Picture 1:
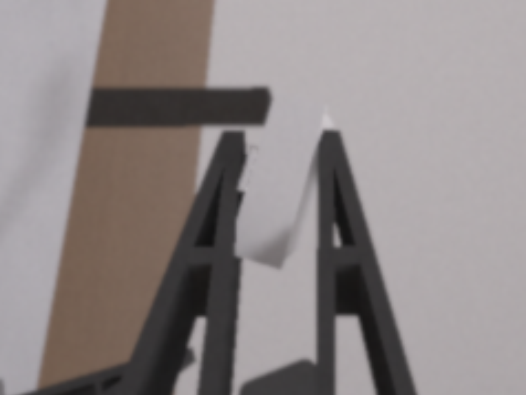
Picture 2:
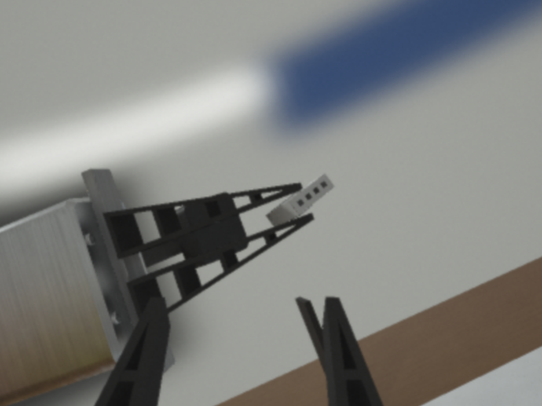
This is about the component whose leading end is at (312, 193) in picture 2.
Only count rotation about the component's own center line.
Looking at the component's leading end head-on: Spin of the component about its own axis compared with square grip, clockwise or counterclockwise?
counterclockwise
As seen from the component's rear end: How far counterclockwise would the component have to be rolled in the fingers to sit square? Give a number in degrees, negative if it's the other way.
15.9
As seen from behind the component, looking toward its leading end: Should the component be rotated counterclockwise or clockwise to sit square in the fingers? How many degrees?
15.9 deg counterclockwise
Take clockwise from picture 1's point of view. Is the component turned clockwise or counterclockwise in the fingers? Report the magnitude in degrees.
15.9 deg clockwise
